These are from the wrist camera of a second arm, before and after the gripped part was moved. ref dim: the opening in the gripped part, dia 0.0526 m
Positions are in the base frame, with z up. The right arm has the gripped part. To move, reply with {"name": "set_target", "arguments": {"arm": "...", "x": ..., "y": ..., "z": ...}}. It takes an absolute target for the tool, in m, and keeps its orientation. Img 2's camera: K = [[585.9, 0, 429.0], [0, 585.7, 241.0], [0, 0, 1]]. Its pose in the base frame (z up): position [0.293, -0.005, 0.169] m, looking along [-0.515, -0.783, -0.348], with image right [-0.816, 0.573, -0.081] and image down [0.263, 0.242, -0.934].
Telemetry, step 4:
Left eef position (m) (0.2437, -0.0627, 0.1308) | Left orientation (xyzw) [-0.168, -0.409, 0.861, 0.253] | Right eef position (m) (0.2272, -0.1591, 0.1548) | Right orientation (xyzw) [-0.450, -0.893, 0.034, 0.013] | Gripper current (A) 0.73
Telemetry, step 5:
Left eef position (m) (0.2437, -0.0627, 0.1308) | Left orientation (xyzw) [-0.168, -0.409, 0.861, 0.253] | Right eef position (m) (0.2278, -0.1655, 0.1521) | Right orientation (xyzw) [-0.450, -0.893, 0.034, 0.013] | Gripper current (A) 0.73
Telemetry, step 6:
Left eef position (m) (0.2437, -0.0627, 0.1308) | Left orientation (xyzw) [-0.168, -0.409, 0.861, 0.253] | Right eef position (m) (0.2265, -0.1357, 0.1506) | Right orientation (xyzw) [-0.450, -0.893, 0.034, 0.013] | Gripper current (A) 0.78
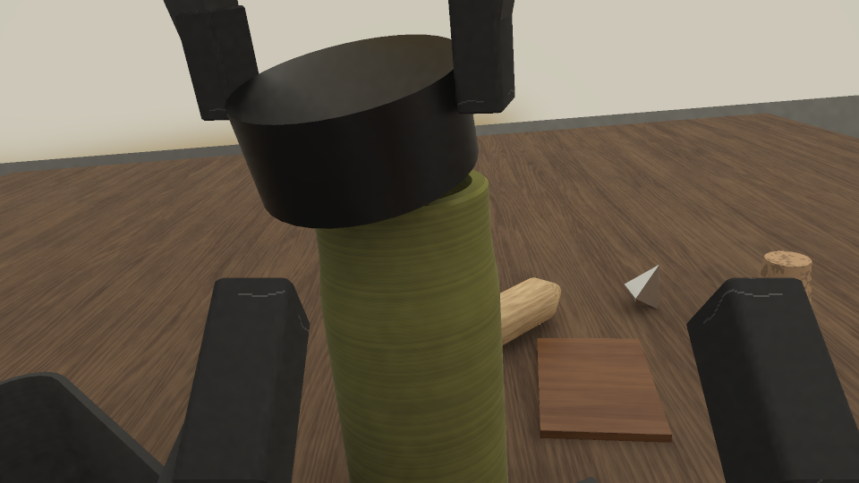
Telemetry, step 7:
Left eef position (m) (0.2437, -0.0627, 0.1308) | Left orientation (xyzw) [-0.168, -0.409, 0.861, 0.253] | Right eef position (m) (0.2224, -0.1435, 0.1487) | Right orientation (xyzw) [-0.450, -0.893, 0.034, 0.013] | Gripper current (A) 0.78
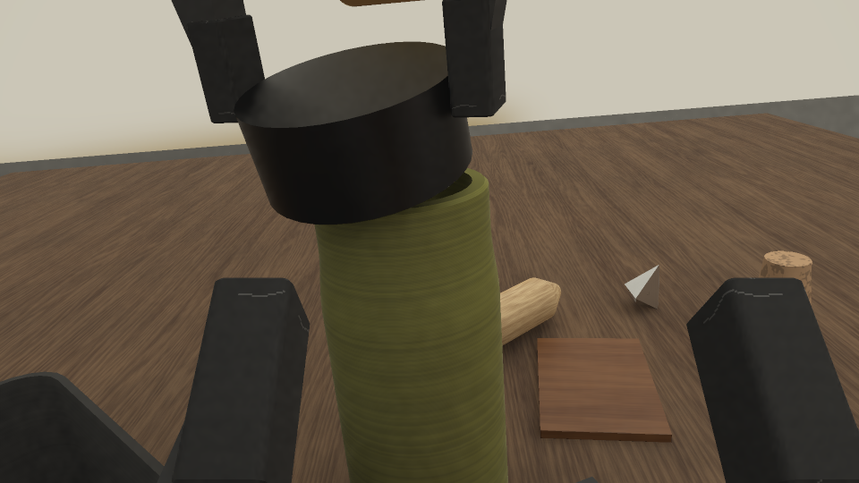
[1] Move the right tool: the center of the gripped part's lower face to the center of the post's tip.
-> {"name": "set_target", "arguments": {"arm": "right", "x": 0.2124, "y": -0.1455, "z": 0.1415}}
